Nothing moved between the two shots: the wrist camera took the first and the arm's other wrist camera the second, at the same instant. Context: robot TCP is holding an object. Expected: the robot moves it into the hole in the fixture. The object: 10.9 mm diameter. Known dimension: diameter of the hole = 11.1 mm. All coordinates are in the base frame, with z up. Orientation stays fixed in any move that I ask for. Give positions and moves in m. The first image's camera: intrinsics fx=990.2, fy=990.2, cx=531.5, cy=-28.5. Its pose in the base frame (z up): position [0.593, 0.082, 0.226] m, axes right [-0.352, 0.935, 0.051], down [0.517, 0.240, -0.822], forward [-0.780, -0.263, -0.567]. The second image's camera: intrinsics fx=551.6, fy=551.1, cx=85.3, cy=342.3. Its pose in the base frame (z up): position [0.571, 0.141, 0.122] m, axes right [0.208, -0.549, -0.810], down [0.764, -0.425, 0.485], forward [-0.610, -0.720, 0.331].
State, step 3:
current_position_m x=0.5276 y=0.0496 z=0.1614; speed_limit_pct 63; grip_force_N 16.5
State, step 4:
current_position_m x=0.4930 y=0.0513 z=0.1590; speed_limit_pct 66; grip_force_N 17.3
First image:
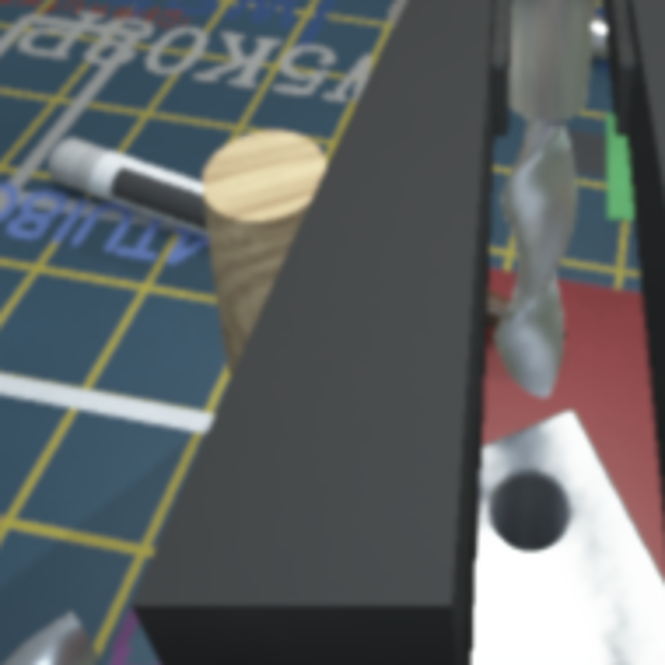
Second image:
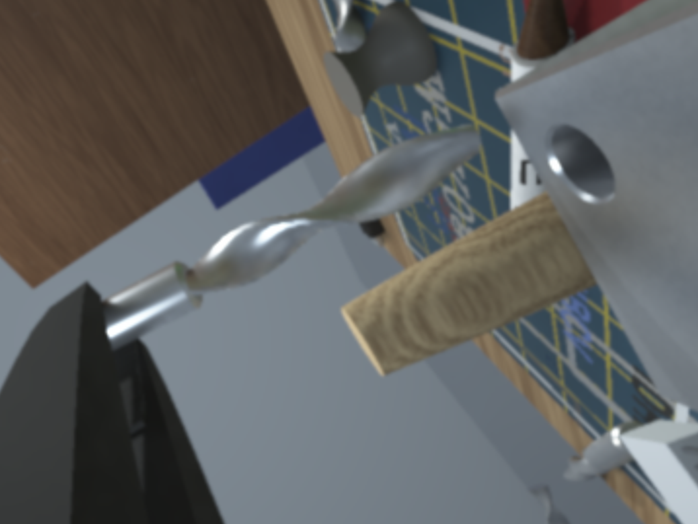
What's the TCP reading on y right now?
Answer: 0.0513
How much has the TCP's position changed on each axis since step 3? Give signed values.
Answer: x=-0.0346 y=0.0017 z=-0.0024
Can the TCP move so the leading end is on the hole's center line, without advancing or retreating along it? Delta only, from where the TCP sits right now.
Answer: x=0.0185 y=0.0077 z=0.0000
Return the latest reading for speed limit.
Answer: 66%
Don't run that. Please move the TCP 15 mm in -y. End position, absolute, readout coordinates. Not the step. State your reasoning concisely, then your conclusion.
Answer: Now at x=0.4930 y=0.0513 z=0.1590
Move by x=0.0000 y=-0.0150 z=0.0000
x: 0.4930 + 0.0000 = 0.4930
y: 0.0513 - 0.0150 = 0.0363
z: 0.1590 + 0.0000 = 0.1590
Answer: x=0.4930 y=0.0363 z=0.1590
